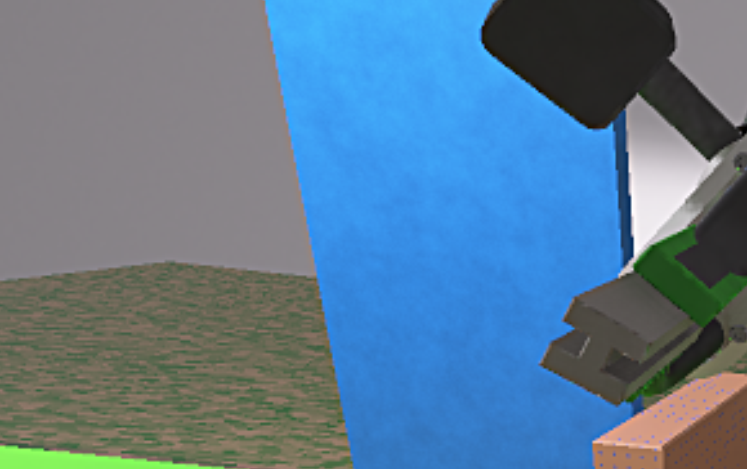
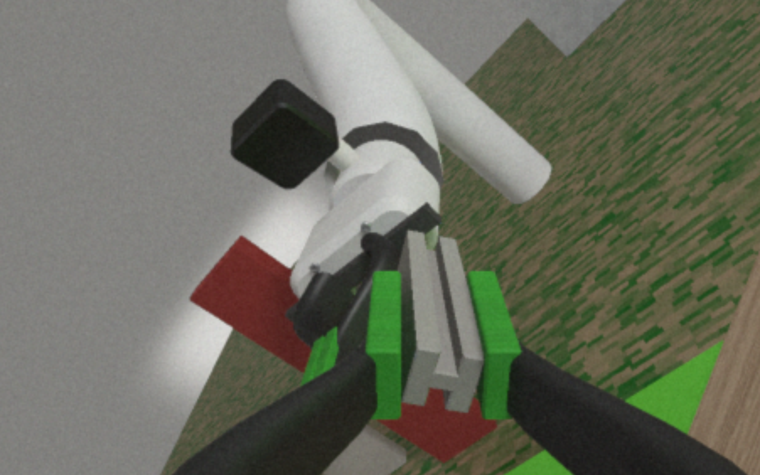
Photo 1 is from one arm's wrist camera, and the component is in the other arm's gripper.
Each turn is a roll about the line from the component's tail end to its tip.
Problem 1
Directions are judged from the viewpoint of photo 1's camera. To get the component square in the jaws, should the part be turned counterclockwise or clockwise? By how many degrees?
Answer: 13° clockwise

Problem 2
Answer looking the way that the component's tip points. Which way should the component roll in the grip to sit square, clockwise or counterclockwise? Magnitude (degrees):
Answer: 13° counterclockwise

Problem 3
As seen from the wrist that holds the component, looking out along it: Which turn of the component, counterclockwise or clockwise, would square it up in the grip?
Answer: Counterclockwise

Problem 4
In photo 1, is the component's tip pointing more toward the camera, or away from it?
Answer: Toward

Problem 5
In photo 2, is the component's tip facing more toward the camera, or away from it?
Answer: Away

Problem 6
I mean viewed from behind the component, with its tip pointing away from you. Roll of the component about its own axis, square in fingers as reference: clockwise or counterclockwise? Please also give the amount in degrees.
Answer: 13° clockwise
